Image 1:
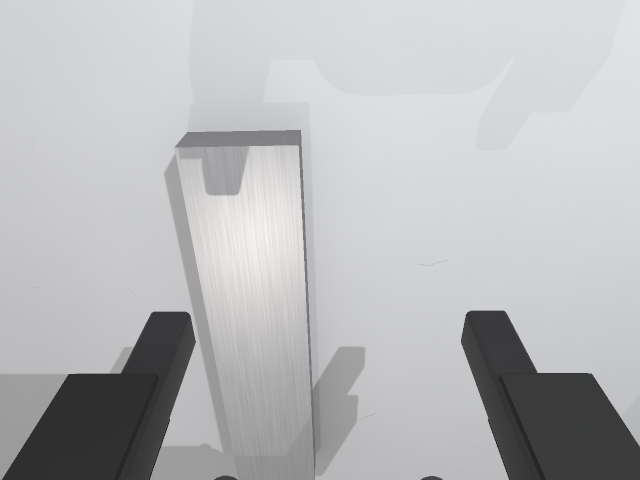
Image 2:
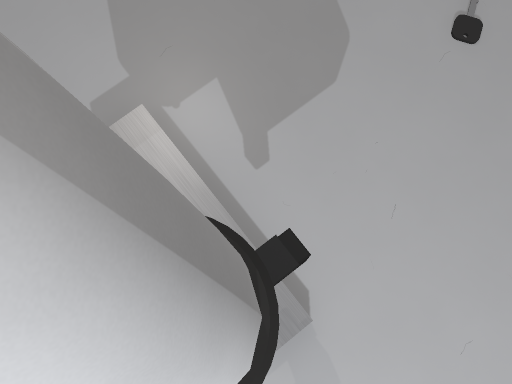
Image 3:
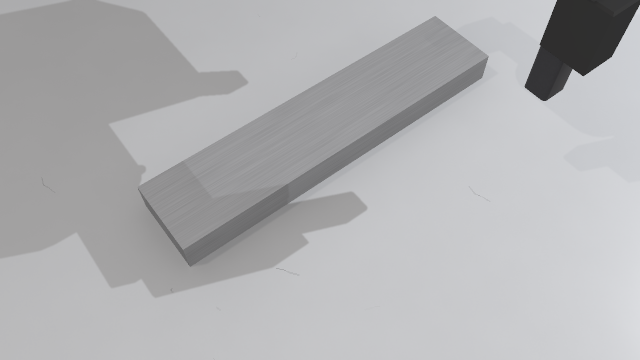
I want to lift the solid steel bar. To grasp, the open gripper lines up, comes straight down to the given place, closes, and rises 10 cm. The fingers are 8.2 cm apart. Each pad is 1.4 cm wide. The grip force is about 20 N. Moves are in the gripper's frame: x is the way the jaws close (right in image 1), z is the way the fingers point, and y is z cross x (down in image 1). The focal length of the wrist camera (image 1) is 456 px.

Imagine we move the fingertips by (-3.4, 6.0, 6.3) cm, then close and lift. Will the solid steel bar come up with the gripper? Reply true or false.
true

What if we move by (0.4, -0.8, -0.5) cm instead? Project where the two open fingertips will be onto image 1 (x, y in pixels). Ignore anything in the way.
(199, 318) and (487, 317)

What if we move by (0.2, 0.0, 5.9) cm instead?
(233, 232) and (431, 231)

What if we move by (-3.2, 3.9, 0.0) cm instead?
(118, 412) and (352, 412)

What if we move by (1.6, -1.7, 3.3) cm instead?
(256, 226) and (493, 225)
